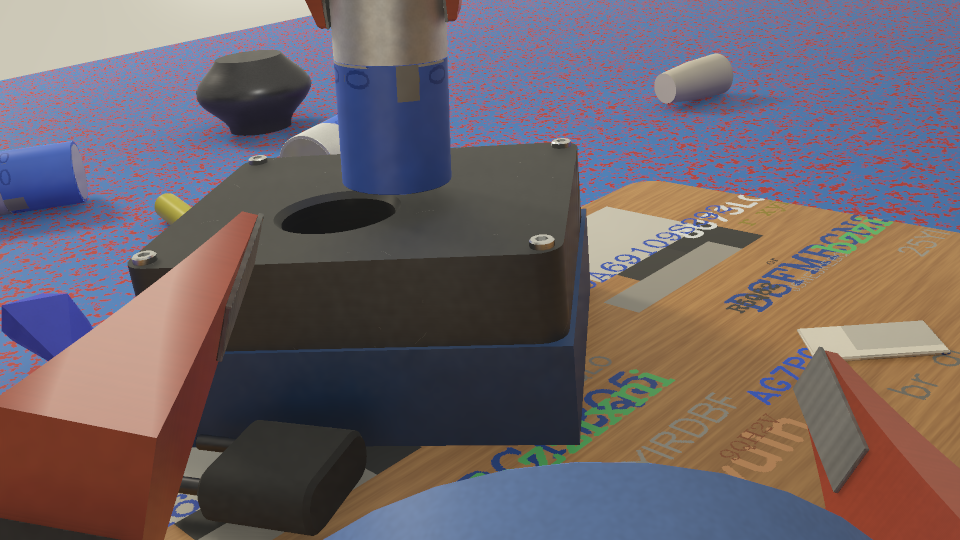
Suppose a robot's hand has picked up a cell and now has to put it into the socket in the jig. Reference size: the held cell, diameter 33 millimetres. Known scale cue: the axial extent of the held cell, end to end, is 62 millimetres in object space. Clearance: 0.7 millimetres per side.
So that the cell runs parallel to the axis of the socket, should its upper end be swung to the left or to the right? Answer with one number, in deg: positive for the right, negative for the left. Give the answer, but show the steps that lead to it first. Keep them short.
Bottom at [397, 179]
50 mm back along its center line: [388, 10]
If it were straight, that would be at [374, 11]
The difference has a component of 13.5 px to the right
At about 3.52 px/mm, that's 13.5 / 3.52 = 3.8 mm
Its upper end leans asin(3.8 / 50) = 4° that way, so its bottom points to the left
So: -4

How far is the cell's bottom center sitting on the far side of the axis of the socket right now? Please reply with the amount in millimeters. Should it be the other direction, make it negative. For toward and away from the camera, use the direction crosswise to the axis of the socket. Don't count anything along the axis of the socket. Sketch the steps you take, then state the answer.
Bottom at [397, 179], socket at [337, 211]
Gap along the axis ≈ 6.1 mm
Pushed straight in, it lands at [399, 198]
Its miss has a component of 3.8 px further from the camera
Scale that way ≈ 1.02 px/mm
Offset = 3.8 / 1.02 = 3.7 mm
So: +3.7
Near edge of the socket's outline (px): [338, 229]
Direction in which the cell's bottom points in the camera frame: [0.02, 0.93, 0.37]
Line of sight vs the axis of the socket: 72°
